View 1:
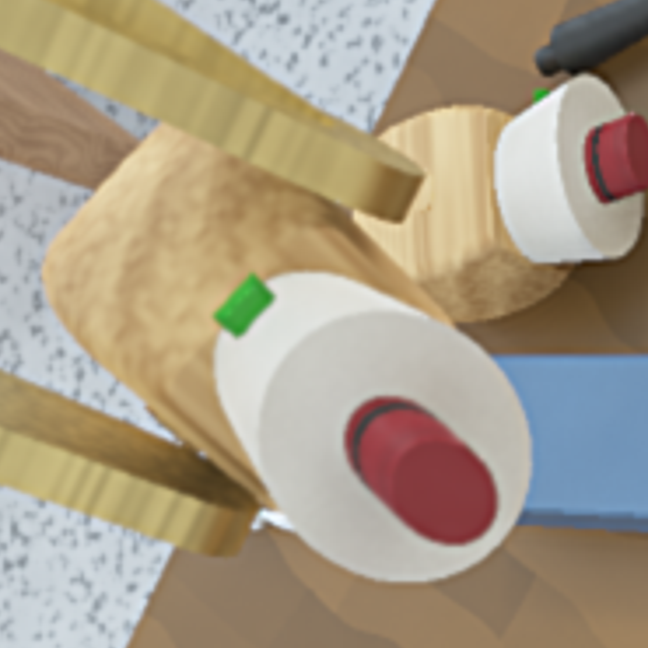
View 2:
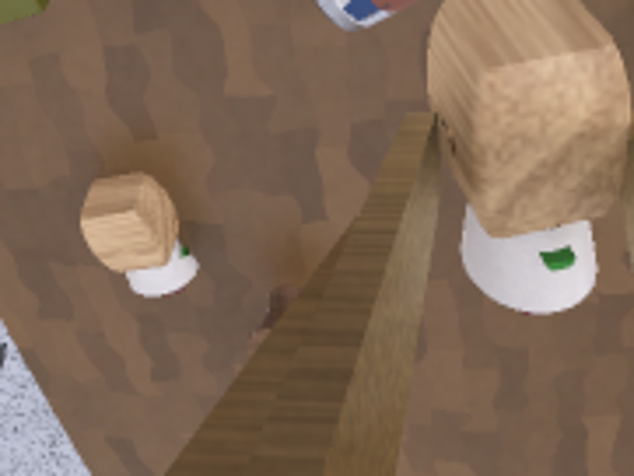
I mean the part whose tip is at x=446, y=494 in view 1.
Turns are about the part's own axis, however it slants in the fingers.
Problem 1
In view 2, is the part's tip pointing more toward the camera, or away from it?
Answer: away
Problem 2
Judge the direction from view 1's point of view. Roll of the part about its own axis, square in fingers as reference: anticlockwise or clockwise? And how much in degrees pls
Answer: 20° clockwise
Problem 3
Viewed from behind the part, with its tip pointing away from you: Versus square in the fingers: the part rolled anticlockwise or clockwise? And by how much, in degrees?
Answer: 20° anticlockwise
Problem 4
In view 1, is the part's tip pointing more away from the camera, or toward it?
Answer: toward
